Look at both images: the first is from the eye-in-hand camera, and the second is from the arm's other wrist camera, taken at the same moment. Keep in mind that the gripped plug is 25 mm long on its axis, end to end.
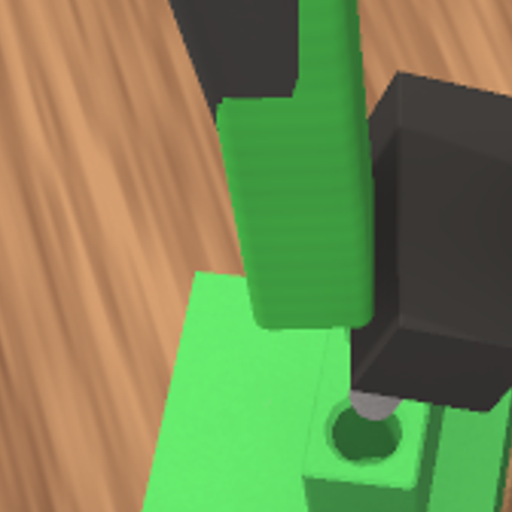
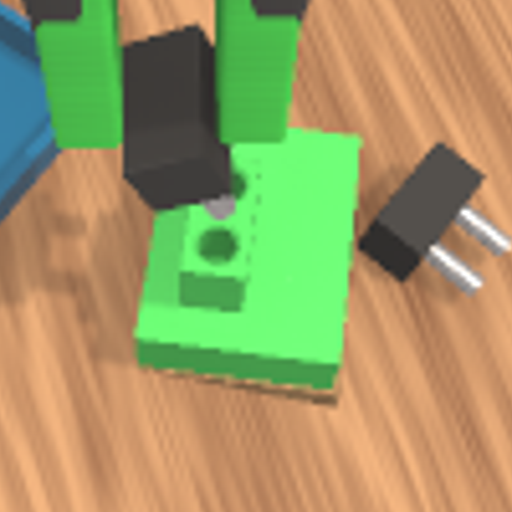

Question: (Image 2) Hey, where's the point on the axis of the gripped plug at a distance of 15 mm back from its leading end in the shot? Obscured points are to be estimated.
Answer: (185, 129)
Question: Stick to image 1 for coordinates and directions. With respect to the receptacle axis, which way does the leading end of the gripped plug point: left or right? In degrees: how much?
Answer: 22 degrees left
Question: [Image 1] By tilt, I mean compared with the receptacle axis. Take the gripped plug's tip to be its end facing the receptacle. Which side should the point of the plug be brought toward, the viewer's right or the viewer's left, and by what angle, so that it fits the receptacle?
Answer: The viewer's right, 22°
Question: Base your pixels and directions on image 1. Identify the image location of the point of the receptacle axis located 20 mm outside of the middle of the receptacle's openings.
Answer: (365, 264)
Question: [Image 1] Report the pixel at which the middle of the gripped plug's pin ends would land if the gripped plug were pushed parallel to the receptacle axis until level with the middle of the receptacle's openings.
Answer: (377, 391)
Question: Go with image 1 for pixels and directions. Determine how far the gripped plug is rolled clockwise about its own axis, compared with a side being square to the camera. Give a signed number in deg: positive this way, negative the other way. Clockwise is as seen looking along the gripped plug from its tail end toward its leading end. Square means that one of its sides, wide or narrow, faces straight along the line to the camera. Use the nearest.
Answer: -32
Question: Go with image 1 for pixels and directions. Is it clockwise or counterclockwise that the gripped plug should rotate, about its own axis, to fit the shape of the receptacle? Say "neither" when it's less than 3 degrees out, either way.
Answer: clockwise
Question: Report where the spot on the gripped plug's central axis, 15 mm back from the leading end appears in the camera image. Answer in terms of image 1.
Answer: (429, 264)
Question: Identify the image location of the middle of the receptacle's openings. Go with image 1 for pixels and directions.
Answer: (376, 377)
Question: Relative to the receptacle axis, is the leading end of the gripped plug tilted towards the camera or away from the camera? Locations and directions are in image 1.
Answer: away
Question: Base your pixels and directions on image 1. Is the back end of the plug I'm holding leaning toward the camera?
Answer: Yes.
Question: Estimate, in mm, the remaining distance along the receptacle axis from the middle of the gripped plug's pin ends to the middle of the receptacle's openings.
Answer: 9 mm
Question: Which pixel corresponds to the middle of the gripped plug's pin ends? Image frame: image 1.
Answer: (372, 341)
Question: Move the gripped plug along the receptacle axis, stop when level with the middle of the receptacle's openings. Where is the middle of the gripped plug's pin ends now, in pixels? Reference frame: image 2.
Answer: (220, 204)
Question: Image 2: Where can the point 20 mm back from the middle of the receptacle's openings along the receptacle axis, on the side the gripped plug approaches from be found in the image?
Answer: (223, 152)
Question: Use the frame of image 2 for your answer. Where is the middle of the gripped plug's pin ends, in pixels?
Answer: (221, 177)
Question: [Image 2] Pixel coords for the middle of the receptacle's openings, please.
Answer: (220, 212)
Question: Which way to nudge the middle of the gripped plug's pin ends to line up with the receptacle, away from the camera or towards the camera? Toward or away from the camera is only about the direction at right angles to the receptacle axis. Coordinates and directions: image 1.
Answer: away
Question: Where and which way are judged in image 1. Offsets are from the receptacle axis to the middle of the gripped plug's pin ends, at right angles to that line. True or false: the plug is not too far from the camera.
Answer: True
